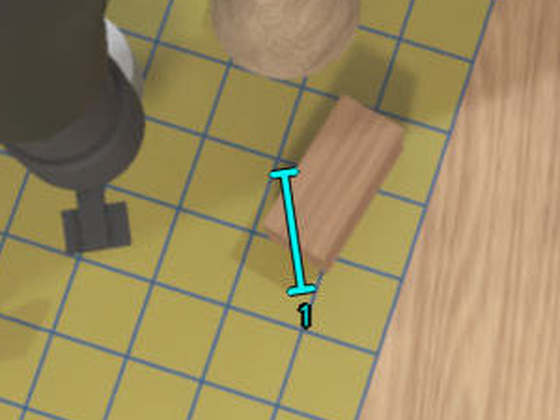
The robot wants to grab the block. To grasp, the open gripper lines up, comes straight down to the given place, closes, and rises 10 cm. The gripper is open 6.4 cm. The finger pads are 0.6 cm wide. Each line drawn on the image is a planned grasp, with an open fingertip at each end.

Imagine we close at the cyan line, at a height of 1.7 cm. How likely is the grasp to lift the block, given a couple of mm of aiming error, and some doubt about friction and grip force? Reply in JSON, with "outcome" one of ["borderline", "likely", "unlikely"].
{"outcome": "unlikely"}
